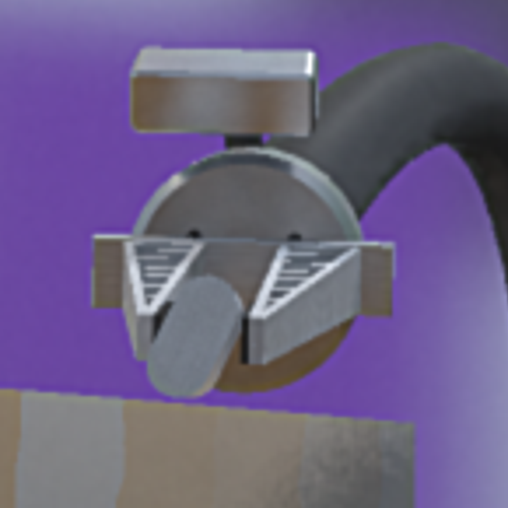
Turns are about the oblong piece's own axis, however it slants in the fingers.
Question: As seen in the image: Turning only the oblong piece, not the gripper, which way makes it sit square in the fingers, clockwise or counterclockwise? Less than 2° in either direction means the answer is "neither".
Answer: Counterclockwise

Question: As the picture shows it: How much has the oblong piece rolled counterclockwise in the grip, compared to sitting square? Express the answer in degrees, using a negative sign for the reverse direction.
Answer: -24

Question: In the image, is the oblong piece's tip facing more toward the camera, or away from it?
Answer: Toward
